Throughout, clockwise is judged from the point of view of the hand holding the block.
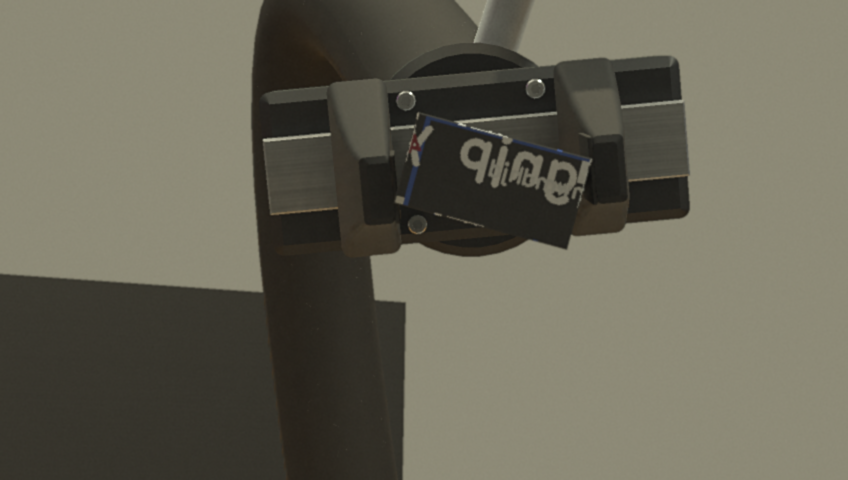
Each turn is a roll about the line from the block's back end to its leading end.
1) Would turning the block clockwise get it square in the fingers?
Yes
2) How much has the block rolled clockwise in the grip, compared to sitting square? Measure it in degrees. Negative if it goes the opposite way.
-20
